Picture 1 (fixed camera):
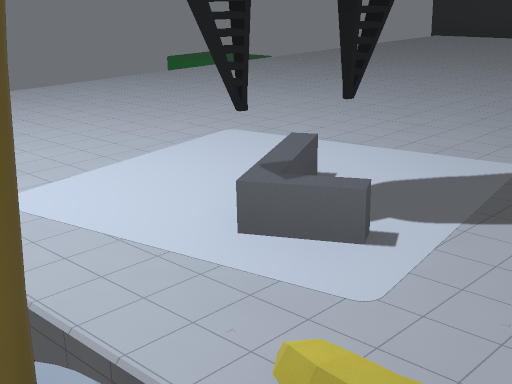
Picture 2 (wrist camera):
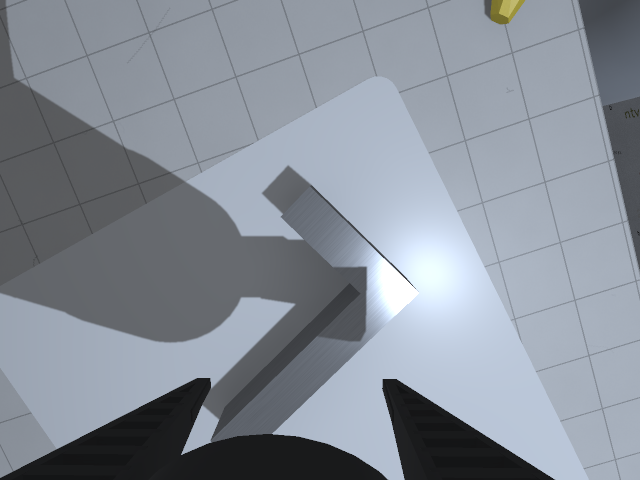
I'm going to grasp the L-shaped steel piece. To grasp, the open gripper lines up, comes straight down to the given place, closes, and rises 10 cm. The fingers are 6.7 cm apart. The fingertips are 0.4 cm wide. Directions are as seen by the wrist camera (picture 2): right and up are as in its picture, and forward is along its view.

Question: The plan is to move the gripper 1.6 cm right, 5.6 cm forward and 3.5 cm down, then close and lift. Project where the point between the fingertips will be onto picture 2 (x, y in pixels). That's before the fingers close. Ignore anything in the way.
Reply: (333, 411)

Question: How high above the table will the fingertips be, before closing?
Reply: 1.2 cm

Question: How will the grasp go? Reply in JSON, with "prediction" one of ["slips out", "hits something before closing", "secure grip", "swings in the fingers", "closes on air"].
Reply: {"prediction": "hits something before closing"}

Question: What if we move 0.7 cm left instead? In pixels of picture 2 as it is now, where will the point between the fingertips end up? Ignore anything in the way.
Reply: (279, 383)

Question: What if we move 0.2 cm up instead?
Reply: (296, 377)
